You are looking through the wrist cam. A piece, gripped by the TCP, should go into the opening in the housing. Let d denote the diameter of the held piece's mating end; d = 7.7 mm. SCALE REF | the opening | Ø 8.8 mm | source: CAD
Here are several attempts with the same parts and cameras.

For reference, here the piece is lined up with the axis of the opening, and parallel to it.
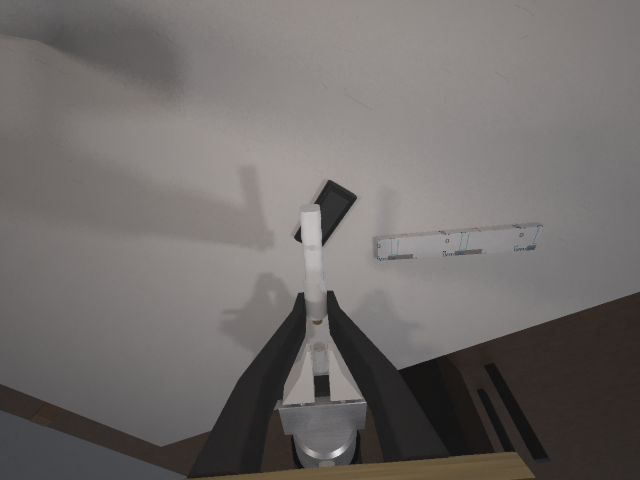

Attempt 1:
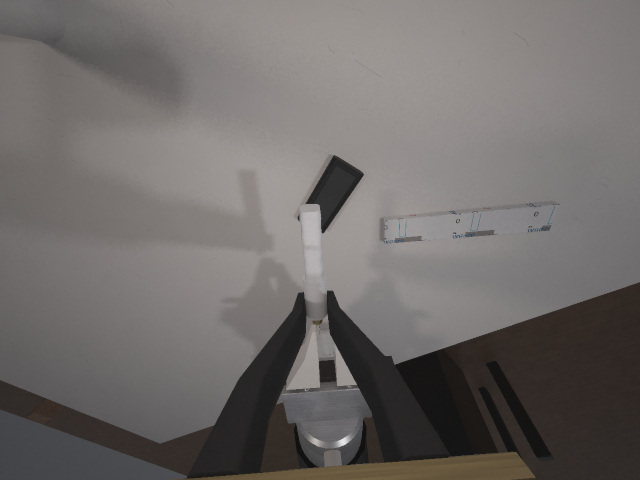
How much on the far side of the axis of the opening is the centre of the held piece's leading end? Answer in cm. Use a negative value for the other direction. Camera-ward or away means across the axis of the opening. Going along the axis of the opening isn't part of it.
0.0
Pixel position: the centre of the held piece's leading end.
(317, 320)

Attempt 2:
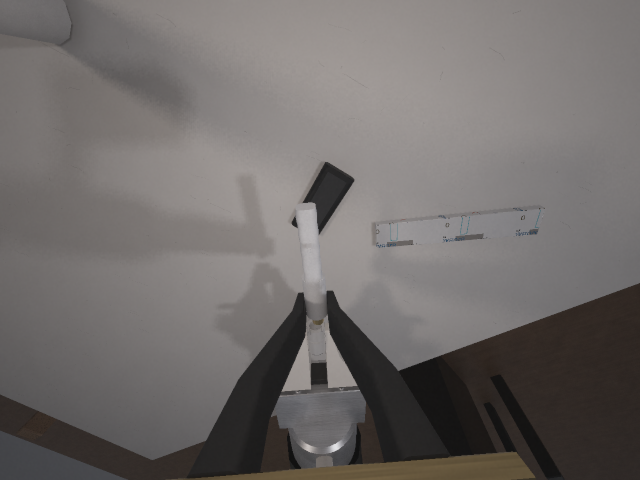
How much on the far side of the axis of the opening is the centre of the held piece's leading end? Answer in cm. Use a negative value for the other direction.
-0.3
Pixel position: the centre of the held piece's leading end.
(318, 320)

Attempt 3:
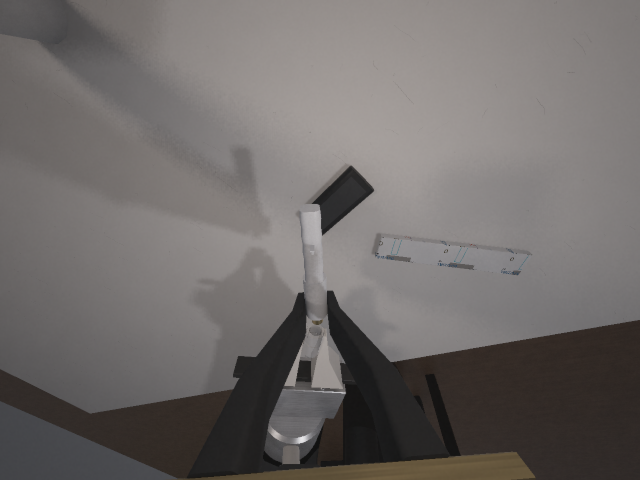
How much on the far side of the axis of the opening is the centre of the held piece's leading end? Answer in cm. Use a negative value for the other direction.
-0.1
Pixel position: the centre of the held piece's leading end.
(317, 320)
